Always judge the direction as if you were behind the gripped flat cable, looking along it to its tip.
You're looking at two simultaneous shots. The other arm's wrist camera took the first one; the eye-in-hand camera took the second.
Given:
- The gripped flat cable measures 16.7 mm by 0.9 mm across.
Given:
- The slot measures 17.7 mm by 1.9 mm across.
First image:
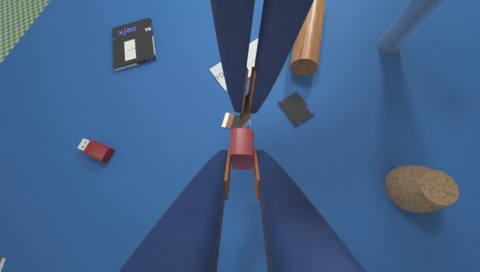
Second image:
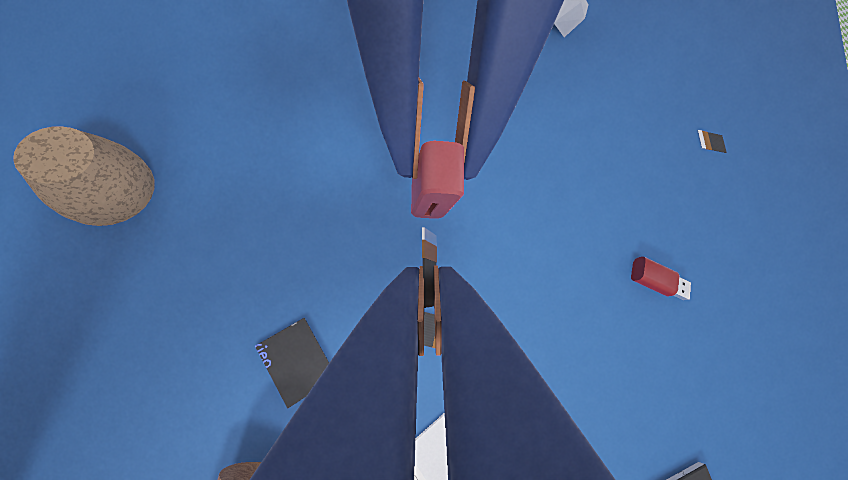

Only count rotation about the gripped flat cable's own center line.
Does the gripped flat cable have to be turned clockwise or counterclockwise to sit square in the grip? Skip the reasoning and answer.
clockwise
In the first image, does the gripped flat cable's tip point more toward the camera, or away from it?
toward
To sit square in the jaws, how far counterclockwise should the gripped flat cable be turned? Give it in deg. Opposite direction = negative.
-15
